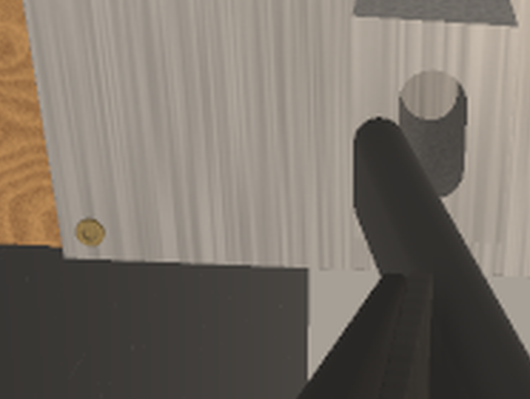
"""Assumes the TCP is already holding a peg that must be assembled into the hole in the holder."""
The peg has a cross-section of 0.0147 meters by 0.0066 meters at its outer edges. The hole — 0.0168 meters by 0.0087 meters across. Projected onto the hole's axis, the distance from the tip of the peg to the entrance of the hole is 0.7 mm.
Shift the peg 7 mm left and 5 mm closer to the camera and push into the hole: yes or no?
No. That move goes the wrong way. Tilt the peg's back end 11° left, pivoting on its tip. Shift the peg 7 mm right and 5 mm closer to the camera. Then push it straight in.
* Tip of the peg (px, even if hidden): x=378, y=172
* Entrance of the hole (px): x=432, y=137
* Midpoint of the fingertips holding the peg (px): x=499, y=359
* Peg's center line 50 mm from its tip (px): x=465, y=356
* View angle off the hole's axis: 18°
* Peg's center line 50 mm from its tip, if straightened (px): x=361, y=357
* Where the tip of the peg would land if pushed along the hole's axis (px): x=378, y=170
